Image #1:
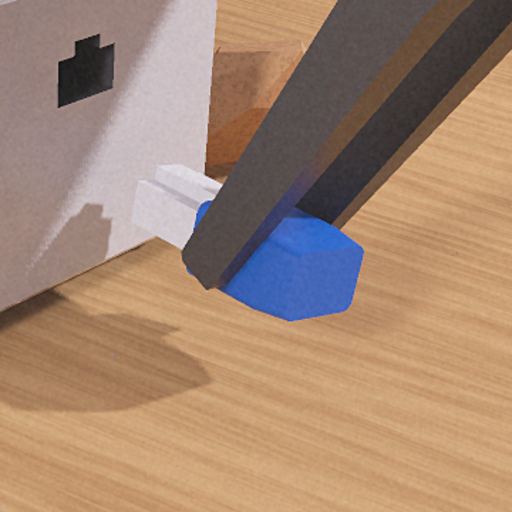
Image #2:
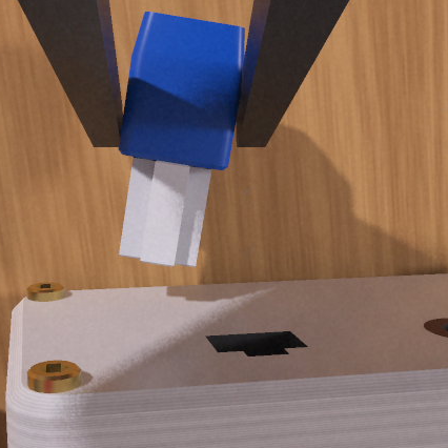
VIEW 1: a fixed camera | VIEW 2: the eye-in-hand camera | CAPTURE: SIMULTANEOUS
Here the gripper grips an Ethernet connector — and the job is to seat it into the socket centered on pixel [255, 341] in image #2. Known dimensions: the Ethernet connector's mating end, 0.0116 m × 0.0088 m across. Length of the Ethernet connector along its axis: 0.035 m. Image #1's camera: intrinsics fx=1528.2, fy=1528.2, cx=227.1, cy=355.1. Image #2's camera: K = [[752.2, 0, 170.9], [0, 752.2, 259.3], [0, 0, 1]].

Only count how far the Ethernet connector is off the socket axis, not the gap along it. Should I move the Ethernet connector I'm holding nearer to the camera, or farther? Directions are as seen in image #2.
I should move it nearer.
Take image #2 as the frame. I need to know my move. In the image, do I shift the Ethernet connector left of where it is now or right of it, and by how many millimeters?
Right of it, 14.0 mm
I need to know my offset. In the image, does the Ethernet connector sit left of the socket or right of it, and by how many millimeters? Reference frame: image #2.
Left of it, 14.0 mm
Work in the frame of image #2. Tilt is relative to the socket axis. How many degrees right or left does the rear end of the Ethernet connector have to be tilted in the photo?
9° left.
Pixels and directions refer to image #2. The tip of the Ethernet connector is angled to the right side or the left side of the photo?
It is angled to the left side.
